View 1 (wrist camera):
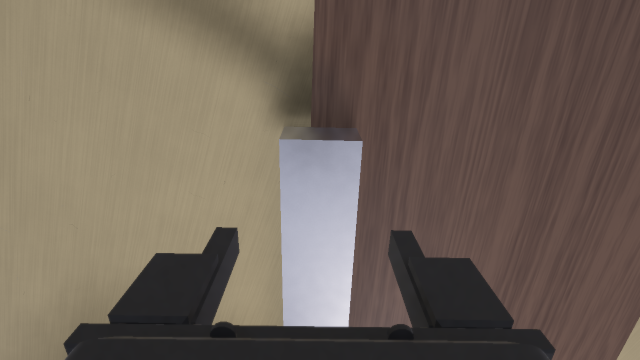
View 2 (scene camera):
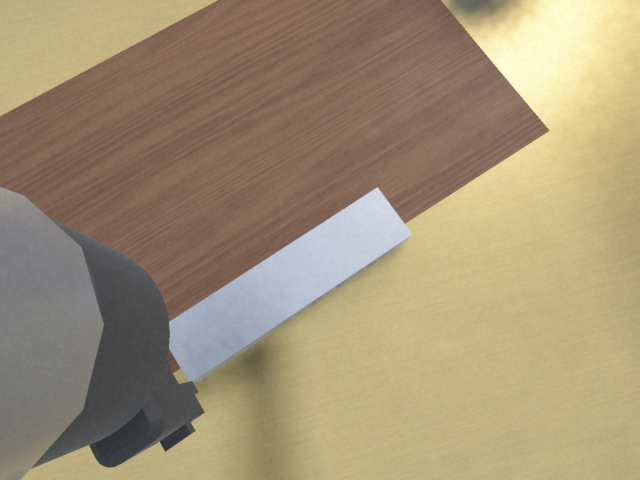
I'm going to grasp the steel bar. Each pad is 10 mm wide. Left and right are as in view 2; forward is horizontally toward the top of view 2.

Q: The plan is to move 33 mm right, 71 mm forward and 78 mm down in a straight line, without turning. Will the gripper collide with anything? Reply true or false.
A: true
